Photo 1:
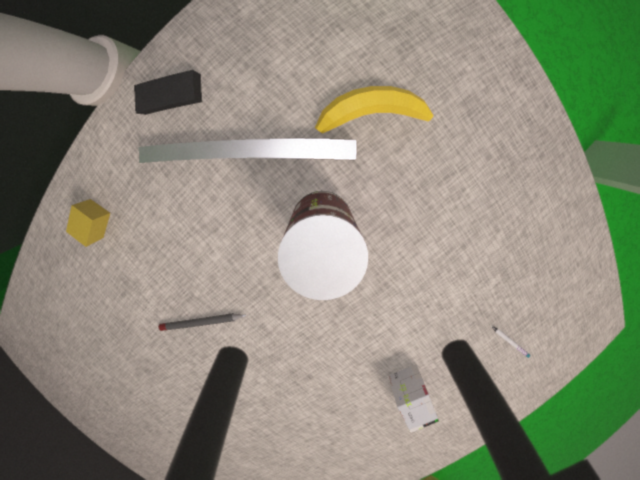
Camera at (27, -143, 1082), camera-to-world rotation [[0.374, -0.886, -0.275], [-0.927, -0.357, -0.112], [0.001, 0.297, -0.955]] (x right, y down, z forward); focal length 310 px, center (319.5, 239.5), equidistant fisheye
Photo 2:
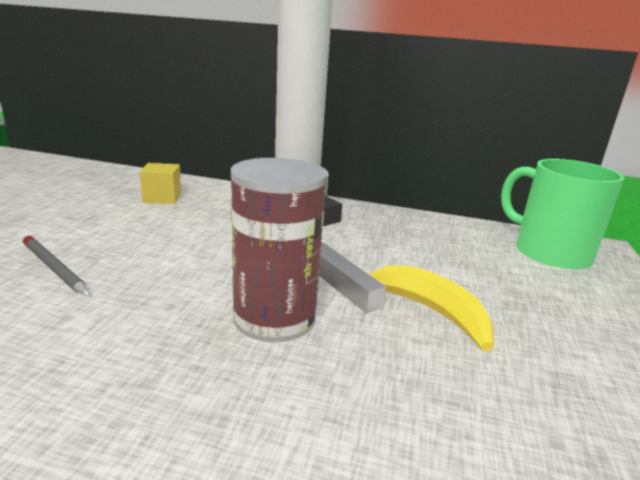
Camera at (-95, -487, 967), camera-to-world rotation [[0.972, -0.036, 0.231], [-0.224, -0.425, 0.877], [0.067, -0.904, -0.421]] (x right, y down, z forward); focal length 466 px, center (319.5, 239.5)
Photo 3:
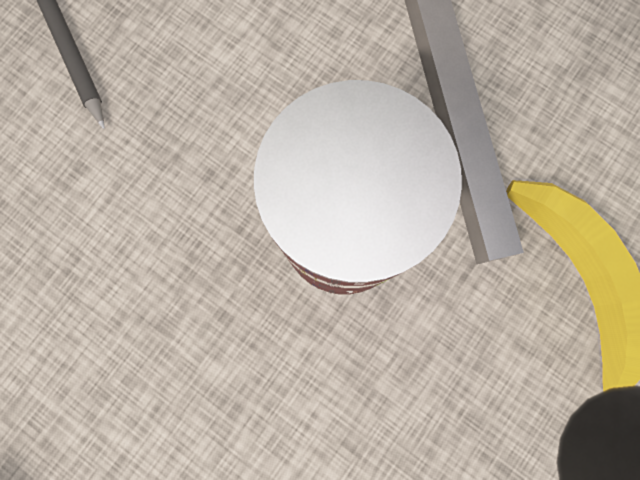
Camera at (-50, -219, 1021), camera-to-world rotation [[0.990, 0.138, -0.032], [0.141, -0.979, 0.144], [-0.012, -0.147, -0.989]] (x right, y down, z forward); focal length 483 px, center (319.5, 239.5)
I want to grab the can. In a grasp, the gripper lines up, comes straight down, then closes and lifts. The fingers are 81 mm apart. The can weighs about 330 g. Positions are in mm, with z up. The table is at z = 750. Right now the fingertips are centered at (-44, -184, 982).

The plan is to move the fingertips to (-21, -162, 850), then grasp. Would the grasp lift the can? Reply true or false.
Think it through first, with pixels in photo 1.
Open fingertips: (265, 216) and (370, 214)
Their height above the table: 100 mm
Way in: clear.
The fingers overlap it by 22 mm from their tips.
They meet a corner or a slope.
That's too steep for friction to hold.
Answer: false
